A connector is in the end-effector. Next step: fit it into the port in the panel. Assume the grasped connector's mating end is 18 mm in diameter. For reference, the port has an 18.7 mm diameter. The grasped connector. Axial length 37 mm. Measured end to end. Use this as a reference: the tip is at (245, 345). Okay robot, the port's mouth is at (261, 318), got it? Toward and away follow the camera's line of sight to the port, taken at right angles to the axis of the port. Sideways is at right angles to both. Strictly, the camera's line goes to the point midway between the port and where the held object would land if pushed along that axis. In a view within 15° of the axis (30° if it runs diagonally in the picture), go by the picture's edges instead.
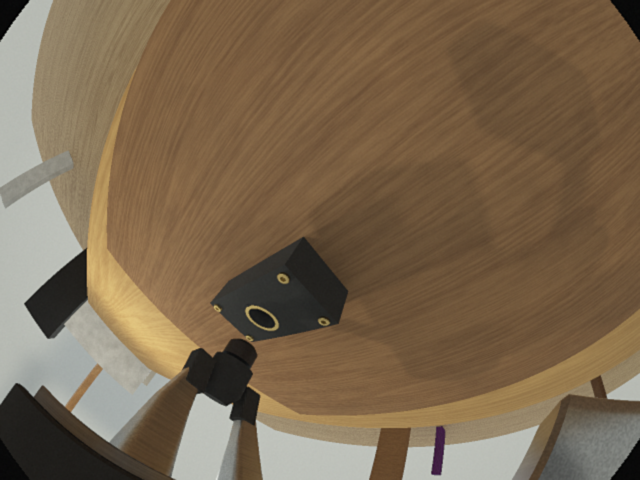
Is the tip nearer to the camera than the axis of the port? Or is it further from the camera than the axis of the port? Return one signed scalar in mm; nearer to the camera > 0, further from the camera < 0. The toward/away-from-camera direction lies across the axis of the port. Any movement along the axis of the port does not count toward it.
0
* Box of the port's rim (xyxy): [248, 308, 275, 328]
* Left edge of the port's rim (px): (248, 310)
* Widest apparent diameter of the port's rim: 30 px
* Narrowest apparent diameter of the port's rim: 15 px
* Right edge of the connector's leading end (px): (255, 350)
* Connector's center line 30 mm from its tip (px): (219, 387)
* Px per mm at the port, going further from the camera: 0.8
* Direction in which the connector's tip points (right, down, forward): [0.29, -0.51, 0.81]
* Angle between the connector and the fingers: 20°
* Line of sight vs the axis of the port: 60°
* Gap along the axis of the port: 21 mm
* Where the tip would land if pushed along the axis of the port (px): (261, 318)
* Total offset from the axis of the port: 0 mm
